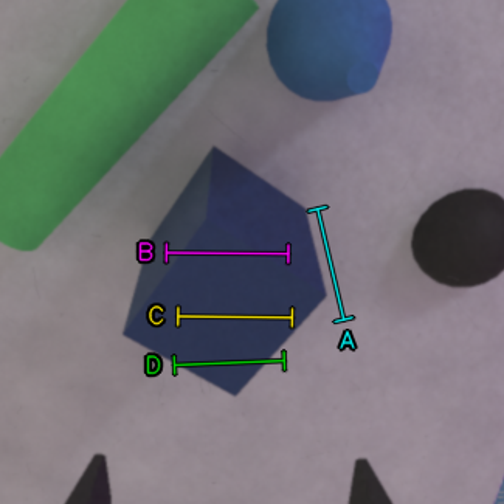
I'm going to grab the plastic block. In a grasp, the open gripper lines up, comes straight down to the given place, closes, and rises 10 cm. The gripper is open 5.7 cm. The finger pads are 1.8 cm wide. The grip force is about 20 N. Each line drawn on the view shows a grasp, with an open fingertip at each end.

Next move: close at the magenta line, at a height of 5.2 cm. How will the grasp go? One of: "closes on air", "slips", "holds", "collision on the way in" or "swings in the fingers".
collision on the way in
